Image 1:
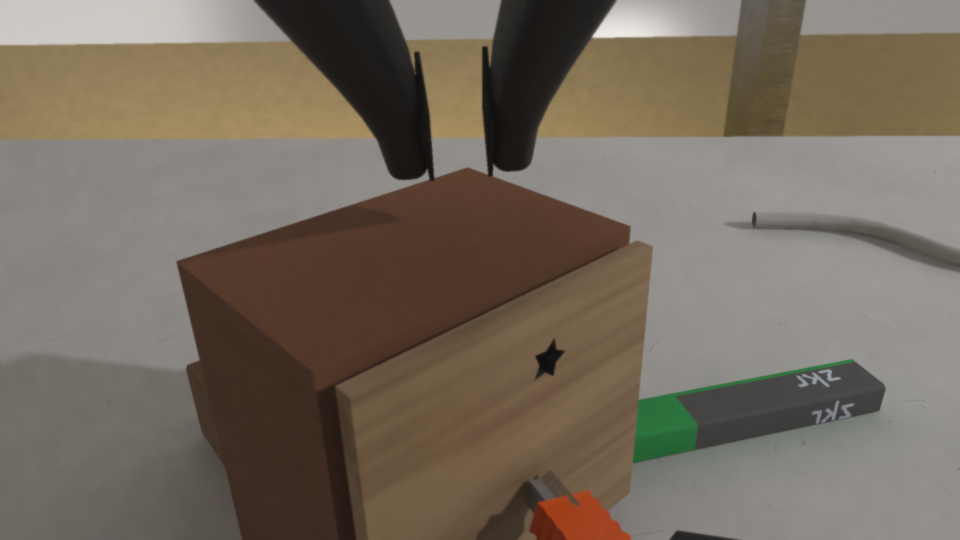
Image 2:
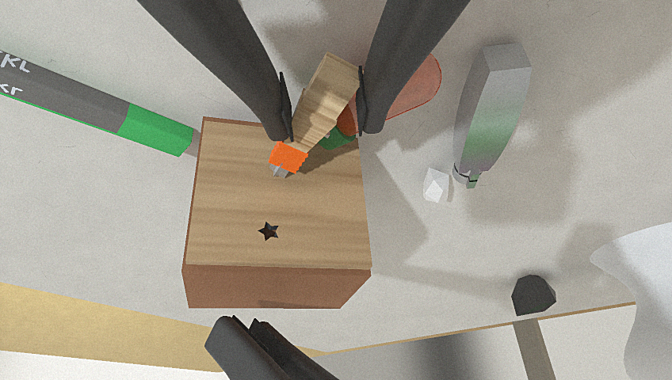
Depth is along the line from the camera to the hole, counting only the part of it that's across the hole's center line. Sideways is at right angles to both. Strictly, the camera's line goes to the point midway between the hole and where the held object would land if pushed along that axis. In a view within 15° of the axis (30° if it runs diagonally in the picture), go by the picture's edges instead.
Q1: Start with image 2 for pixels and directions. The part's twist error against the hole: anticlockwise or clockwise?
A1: The twist error is clockwise.
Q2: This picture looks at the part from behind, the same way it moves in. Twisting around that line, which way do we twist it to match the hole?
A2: Counterclockwise.
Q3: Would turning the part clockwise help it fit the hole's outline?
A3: No.
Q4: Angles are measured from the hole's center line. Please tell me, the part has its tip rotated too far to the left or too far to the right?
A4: Too far to the left.
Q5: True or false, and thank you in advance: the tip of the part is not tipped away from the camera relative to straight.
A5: True
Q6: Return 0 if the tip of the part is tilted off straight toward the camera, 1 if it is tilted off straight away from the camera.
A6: 0
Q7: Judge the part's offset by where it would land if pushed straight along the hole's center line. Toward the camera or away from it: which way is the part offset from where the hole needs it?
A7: Away
